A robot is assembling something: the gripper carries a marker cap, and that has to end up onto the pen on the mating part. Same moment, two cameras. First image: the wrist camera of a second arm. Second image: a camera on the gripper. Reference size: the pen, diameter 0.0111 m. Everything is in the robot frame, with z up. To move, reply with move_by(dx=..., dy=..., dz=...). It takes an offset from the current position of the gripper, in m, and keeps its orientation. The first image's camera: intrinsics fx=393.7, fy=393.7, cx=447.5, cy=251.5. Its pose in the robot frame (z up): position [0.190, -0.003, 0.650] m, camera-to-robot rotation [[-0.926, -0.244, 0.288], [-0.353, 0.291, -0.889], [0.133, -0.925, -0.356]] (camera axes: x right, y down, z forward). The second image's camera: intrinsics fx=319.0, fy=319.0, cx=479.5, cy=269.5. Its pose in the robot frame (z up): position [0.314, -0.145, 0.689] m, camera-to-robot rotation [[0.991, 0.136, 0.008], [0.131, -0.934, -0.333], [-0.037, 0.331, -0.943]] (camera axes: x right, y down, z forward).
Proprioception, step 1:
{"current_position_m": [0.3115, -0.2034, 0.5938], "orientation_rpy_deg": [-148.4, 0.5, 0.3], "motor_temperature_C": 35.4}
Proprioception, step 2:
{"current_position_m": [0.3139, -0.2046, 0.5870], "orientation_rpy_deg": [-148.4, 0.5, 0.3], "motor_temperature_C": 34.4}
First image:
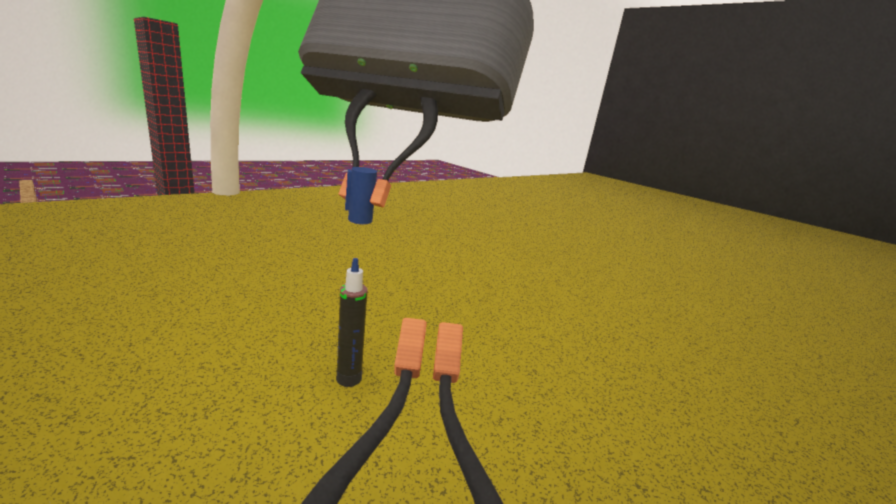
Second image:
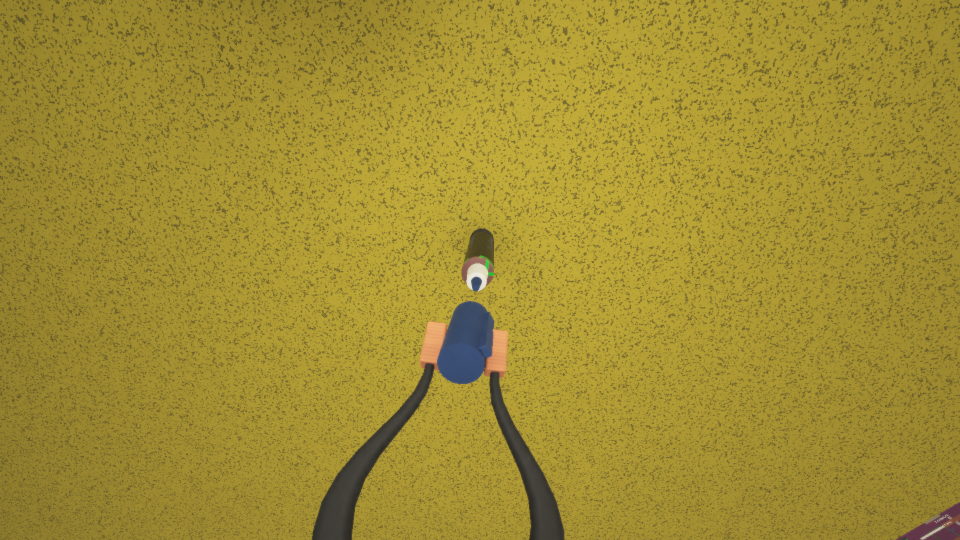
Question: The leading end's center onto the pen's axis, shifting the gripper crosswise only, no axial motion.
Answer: move_by(dx=0.0003, dy=0.0025, dz=0.0000)
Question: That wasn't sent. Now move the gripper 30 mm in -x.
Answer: move_by(dx=-0.0300, dy=0.0000, dz=0.0000)
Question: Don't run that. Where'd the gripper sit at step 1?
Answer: [0.3115, -0.2034, 0.5938]
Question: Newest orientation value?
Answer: [-148.4, 0.5, 0.3]
